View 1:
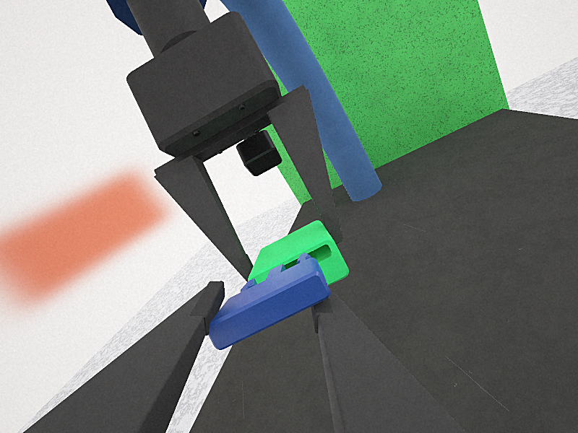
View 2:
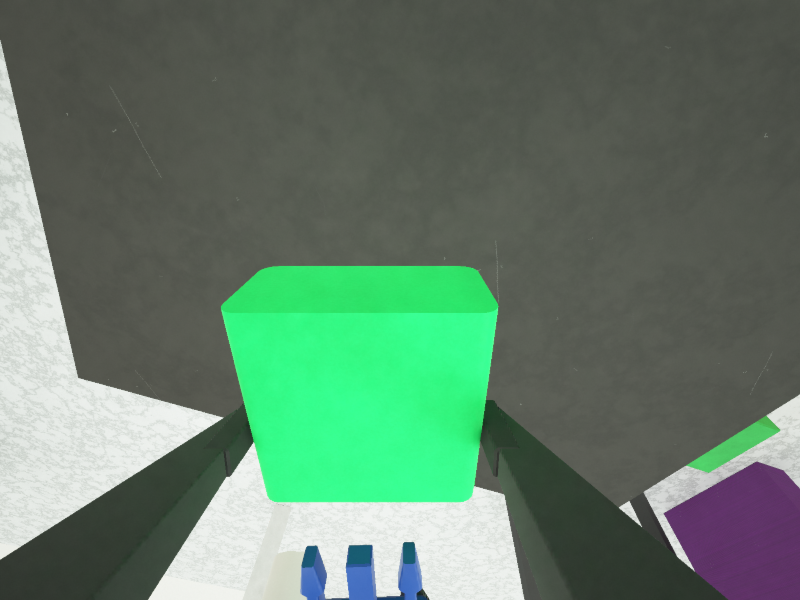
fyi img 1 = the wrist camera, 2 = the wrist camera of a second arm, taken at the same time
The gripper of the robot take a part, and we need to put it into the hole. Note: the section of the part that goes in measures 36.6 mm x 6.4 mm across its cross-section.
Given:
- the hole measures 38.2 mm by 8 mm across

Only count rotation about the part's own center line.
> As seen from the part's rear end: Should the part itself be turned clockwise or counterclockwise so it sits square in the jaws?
clockwise

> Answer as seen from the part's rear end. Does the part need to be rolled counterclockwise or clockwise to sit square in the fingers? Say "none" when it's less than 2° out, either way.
clockwise

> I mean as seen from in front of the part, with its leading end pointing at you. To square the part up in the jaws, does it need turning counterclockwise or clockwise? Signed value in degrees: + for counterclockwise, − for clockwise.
26
